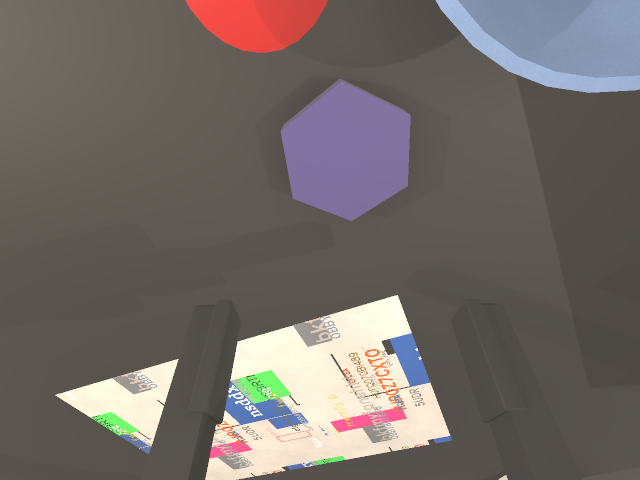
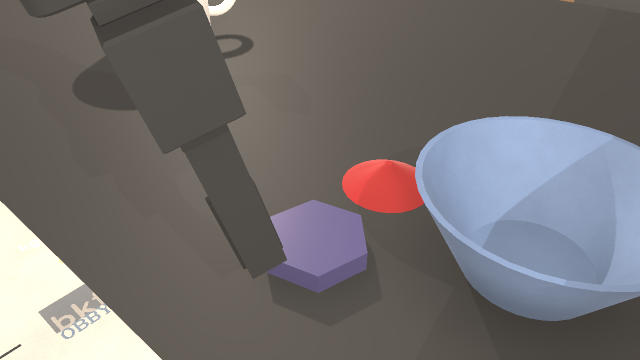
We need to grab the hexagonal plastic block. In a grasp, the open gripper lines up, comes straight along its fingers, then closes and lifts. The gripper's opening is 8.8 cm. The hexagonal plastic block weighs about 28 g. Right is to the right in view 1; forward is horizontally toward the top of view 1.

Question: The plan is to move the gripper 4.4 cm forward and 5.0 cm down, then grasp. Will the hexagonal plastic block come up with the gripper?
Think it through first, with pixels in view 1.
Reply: Open fingertips: [246, 163] and [438, 161]
Their height above the table: 0.8 cm
Way in: clear.
The fingers overlap it by 0.6 cm from their tips.
Width at the pads: 5.5 cm
Once gripped, the pads press on it about 5° from head-on.
Weight: about 28 g
Center of mass: [346, 155]
The pads can hold that.
Answer: Yes

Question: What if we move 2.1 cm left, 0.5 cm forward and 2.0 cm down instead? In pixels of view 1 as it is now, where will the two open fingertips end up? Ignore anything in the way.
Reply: [198, 269] and [395, 268]

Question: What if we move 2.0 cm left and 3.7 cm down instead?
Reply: [213, 257] and [388, 255]
